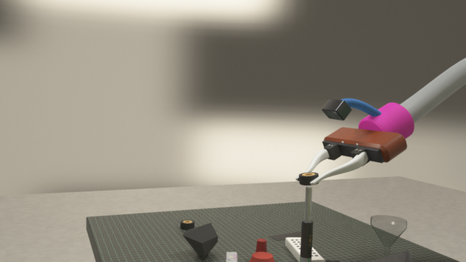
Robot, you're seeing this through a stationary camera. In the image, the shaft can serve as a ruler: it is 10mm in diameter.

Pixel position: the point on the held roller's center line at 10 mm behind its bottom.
[308, 176]

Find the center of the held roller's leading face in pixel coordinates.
[309, 183]

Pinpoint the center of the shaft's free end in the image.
[309, 186]

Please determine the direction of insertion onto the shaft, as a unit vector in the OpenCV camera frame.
[-0.03, 1.00, 0.07]

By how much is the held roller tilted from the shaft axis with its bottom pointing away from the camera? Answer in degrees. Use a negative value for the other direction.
3

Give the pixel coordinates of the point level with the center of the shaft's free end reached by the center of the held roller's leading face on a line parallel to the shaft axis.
[309, 186]

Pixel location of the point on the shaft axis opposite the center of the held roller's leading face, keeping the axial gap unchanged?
[309, 183]

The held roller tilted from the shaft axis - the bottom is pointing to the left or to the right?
Right

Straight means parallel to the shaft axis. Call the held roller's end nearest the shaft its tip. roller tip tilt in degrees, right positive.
7
